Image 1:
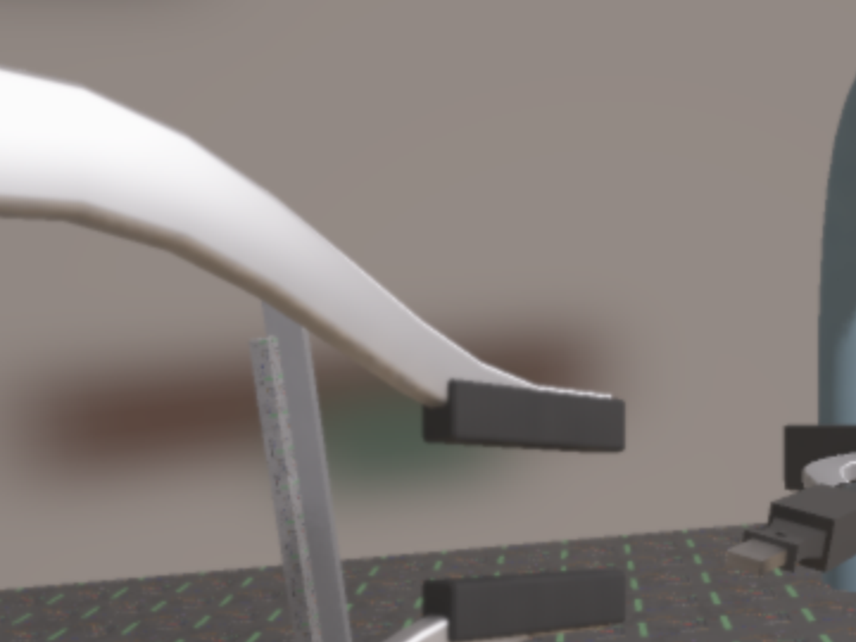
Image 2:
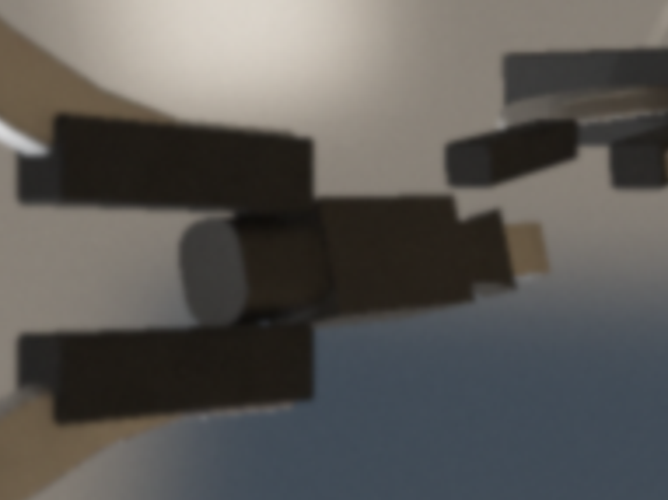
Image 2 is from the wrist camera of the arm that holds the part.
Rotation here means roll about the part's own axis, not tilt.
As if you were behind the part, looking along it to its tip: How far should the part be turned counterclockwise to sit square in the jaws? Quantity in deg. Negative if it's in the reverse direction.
-12

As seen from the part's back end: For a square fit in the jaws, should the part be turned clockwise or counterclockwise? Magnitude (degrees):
Clockwise, 12°

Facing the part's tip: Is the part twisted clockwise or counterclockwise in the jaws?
Clockwise

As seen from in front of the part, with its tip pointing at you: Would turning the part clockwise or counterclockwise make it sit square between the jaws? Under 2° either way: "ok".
Counterclockwise
